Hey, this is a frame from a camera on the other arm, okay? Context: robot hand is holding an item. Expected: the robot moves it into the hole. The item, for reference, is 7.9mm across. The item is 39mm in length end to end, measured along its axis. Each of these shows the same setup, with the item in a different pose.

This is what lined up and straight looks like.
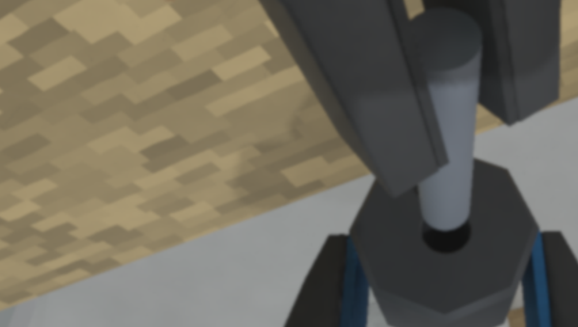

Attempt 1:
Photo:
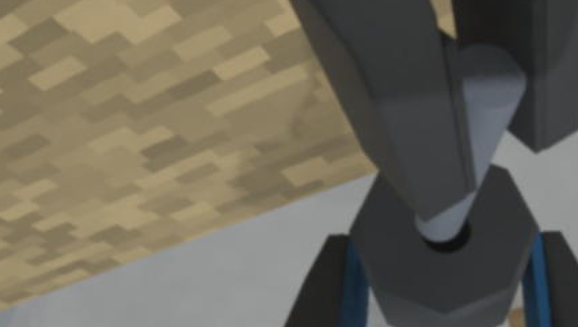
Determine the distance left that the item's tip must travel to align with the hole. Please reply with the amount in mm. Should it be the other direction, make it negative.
-1.2
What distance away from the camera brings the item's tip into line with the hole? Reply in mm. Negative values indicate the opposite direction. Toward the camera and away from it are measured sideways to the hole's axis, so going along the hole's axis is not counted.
0.6
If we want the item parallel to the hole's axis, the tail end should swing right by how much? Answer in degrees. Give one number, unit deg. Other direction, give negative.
-9
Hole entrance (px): (445, 229)
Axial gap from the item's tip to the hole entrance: 6.1 mm

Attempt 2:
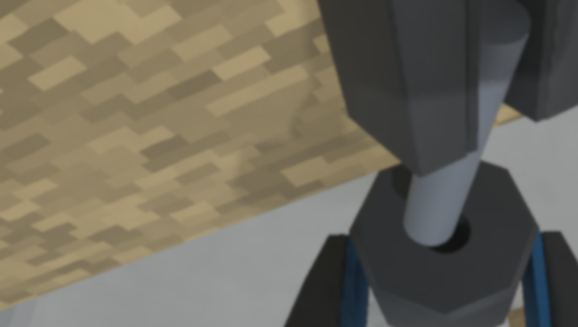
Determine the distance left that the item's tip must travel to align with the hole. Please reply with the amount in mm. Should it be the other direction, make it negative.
-2.7
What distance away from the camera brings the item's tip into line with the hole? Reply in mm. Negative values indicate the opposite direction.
3.8
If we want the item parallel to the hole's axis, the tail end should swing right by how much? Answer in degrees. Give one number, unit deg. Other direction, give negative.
-11
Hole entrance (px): (445, 229)
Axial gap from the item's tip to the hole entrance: 12.0 mm

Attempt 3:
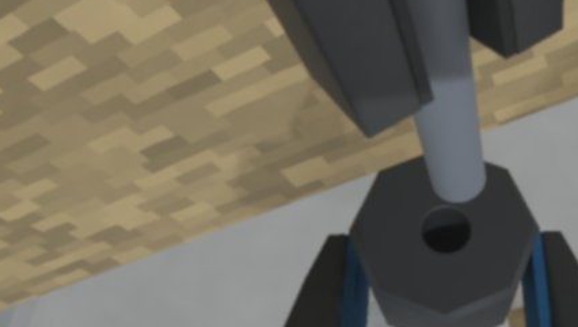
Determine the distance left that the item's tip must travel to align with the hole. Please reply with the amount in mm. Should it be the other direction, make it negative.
2.0
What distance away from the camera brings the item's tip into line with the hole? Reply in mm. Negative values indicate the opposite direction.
-0.2
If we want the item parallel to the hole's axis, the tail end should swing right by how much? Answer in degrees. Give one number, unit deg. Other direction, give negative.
7
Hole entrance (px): (445, 229)
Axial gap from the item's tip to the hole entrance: 18.5 mm

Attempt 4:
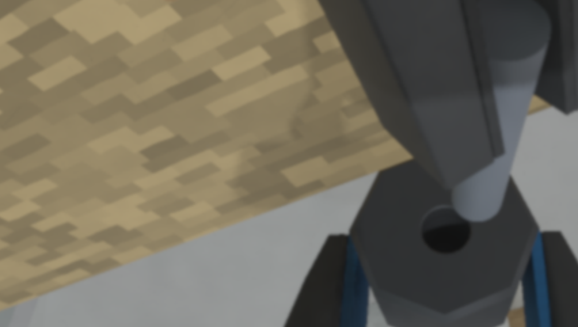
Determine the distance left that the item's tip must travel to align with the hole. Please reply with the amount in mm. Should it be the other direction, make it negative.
5.0
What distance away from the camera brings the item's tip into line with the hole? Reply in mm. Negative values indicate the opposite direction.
-0.5
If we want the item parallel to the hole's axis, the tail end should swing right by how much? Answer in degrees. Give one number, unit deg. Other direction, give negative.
-2
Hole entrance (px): (445, 229)
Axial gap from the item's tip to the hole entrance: 12.1 mm

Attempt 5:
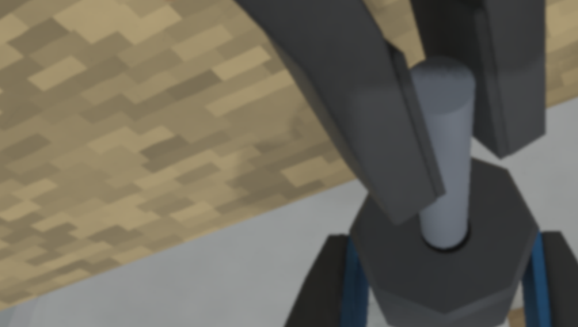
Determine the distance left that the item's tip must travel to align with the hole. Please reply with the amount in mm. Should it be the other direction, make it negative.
-0.3
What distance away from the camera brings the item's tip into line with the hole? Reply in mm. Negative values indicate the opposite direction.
0.3
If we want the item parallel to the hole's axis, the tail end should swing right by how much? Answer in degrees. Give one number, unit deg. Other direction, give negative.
0
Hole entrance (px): (445, 229)
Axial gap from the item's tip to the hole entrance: 2.1 mm

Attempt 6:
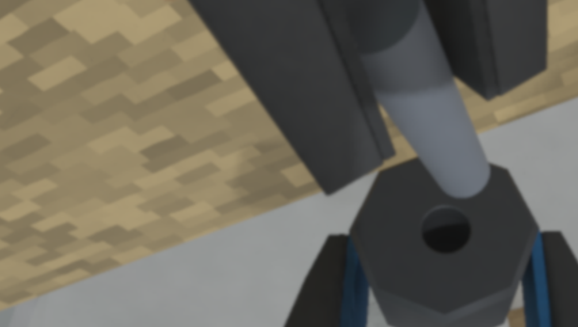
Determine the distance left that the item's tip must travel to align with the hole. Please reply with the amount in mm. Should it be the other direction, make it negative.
2.7
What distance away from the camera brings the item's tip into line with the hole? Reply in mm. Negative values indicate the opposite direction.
-1.2
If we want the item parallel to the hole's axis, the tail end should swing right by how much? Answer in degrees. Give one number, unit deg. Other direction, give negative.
12
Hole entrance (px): (445, 229)
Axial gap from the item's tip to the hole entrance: 18.9 mm

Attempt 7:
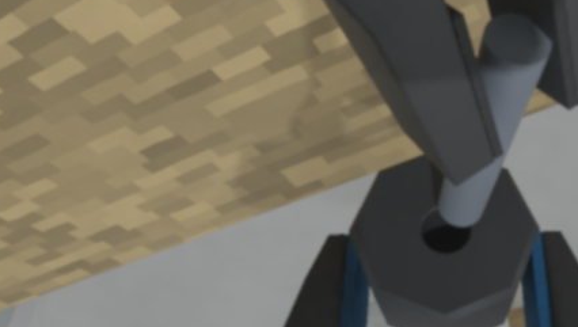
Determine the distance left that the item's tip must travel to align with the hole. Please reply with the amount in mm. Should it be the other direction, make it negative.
2.5
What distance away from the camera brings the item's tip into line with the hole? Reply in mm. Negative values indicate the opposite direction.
-3.1
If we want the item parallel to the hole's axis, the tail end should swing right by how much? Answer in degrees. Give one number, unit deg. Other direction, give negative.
-9
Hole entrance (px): (445, 229)
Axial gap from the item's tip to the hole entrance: 3.0 mm
